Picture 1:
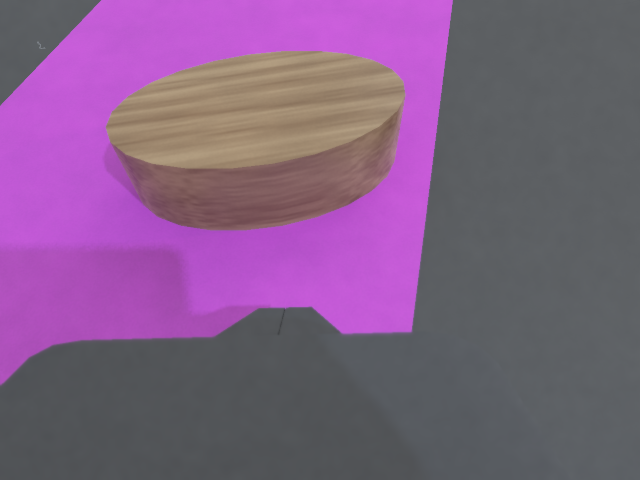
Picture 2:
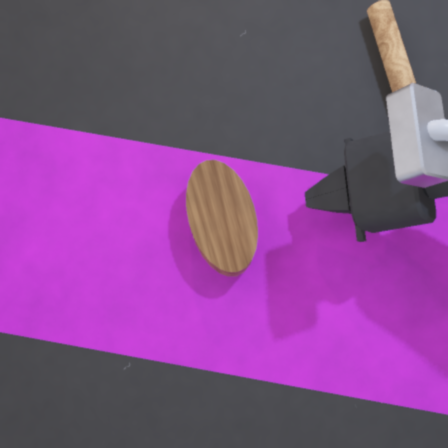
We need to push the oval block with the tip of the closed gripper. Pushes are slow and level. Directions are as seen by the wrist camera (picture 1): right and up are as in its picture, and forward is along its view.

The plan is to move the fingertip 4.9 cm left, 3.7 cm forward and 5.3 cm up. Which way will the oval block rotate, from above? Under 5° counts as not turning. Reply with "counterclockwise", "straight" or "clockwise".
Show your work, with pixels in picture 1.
The push goes from (285, 316) to (155, 149).
In picture 1, it goes mostly up.
The center of mass is at (265, 138). Projected to the push's height, it's at (262, 123).
The push's line passes left of the center of mass.
Pushing up, left of the center of mass, turns it clockwise.
Answer: clockwise
